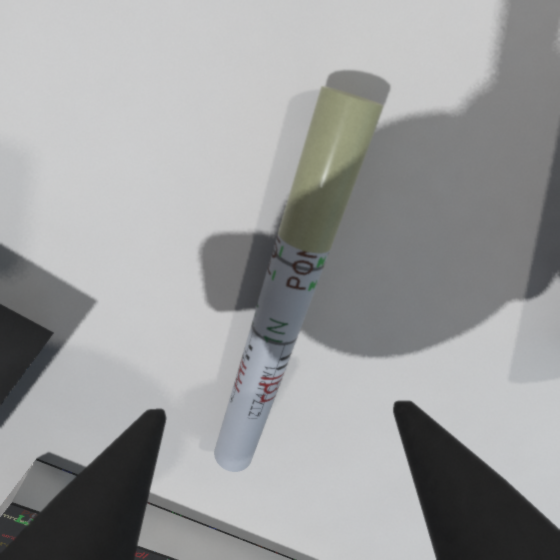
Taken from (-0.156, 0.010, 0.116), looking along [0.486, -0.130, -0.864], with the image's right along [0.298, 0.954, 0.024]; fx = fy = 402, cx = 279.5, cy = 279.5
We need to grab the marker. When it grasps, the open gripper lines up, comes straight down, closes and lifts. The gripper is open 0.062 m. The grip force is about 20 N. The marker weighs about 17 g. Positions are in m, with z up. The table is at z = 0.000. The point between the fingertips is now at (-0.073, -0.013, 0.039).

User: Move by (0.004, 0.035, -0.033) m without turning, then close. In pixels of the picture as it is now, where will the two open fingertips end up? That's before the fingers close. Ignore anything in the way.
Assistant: (287, 320) and (471, 314)

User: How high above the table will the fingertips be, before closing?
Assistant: 0.006 m

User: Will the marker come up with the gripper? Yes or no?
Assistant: No
